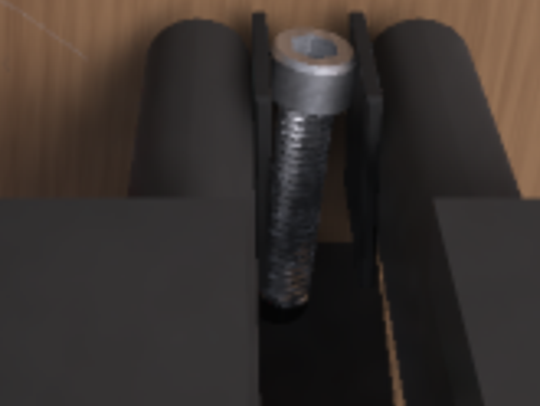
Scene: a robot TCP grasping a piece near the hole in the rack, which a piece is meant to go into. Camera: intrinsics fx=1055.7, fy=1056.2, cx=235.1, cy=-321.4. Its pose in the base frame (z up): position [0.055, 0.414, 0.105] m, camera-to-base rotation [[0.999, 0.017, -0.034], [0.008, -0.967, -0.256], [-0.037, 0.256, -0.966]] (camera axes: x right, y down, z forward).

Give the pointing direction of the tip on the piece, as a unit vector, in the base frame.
[-0.10, -0.99, 0.12]
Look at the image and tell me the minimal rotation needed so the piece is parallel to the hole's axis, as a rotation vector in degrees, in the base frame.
[7, 0, 6]
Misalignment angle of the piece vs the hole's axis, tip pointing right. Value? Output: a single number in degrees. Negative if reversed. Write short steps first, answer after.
Tip at [282, 288]
20 mm back along its center line: [305, 117]
If it were straight, that would be at [286, 130]
The difference has a component of 19.0 px right
At about 9.61 px/mm, that's 19.0 / 9.61 = 2.0 mm
Its back end leans asin(2.0 / 20) = 6° that way, so its tip points left
So: -6
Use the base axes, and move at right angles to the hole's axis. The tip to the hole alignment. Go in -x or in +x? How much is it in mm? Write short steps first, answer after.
Move right ≈ -0.4 mm, along [1.00, 0.00, 0.02]
Move away from the camera ≈ -0.9 mm, along [0.02, 0.00, -1.00]
x: -0.4 × 1.0 + -0.9 × 0.02 = -0.4 mm
So: 0.4 mm -x
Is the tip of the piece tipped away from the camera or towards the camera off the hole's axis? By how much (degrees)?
7° towards
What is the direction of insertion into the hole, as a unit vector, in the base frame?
[0.00, -1.00, 0.00]
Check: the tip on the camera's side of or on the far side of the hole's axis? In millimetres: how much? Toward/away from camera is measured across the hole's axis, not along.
0.9 mm to the far side
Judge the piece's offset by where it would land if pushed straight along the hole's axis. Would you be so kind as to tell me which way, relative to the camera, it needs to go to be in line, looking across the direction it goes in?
Toward the camera
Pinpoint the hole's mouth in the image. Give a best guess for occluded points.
[278, 299]
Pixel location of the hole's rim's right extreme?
[308, 301]
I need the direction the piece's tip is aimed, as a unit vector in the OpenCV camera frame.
[-0.11, 0.98, 0.14]
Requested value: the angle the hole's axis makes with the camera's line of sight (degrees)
45
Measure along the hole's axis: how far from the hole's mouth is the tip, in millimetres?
0.6 mm
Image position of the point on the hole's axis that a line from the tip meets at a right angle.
[278, 295]
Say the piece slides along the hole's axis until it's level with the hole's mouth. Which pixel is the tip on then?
[282, 293]
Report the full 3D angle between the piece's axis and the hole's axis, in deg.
9
